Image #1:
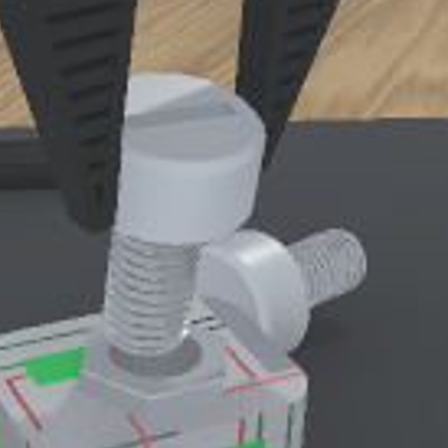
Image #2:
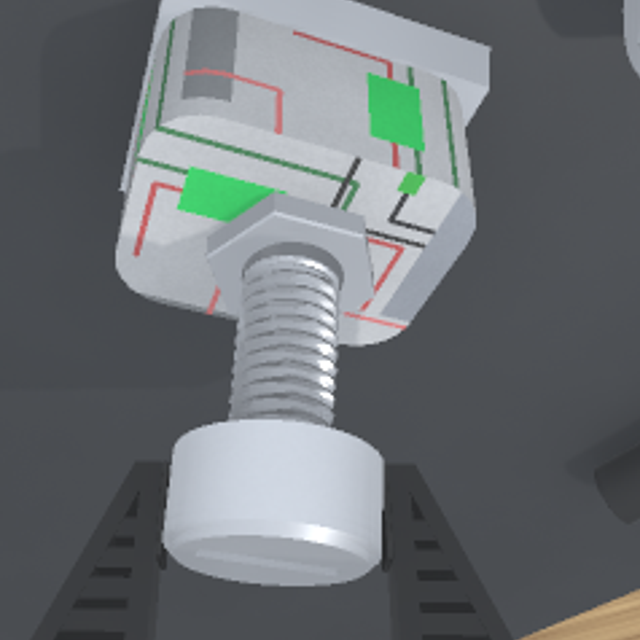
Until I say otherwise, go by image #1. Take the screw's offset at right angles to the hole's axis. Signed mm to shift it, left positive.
-2.3 mm
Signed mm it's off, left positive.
2.3 mm
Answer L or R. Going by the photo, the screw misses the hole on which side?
L
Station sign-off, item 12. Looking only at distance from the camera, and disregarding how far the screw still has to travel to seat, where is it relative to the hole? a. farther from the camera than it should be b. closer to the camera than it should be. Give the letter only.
a
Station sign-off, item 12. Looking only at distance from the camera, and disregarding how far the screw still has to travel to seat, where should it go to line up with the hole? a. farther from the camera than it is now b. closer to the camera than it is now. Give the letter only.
b
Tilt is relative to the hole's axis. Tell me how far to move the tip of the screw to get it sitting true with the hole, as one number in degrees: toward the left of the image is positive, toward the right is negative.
-5°
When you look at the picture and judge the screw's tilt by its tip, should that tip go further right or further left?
The tip should go further right.
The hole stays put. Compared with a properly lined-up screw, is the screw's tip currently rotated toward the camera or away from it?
The tip is rotated 8° away from the camera.
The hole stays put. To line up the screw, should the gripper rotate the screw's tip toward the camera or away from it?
Rotate the tip 8° toward the camera.
